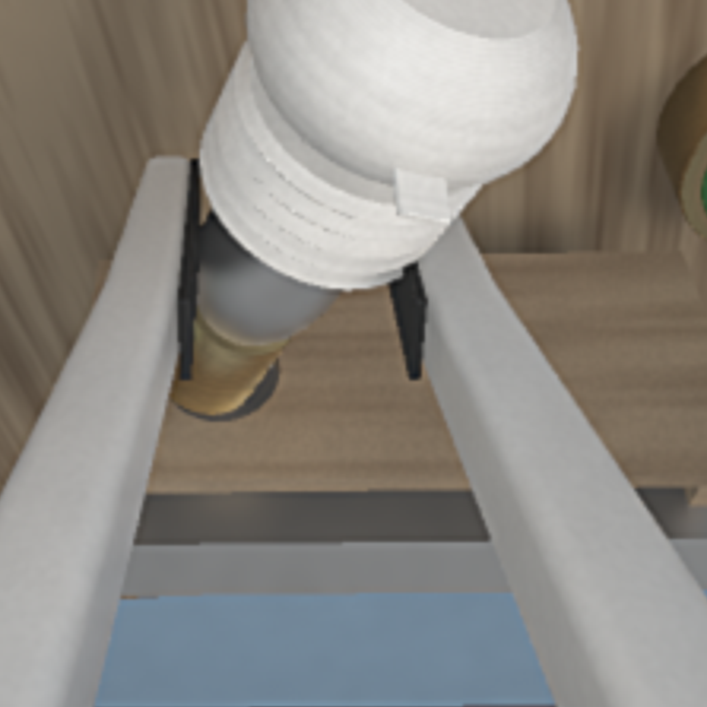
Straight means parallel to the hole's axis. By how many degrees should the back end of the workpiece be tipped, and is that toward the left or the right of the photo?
18°, toward the left.
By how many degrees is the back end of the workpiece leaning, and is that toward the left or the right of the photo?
18°, toward the right.
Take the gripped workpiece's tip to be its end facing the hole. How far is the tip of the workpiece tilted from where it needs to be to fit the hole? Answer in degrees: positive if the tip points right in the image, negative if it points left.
-18°
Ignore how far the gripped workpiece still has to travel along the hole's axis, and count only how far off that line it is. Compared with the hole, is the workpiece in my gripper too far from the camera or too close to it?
It's too close to the camera.
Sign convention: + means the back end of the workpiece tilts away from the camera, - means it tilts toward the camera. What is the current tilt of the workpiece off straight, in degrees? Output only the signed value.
-10
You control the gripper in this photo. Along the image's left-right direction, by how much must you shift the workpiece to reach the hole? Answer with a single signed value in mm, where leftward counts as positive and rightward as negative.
-2 mm
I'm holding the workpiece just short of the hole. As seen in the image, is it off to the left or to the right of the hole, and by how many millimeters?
To the left, 2 mm
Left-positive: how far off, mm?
2 mm
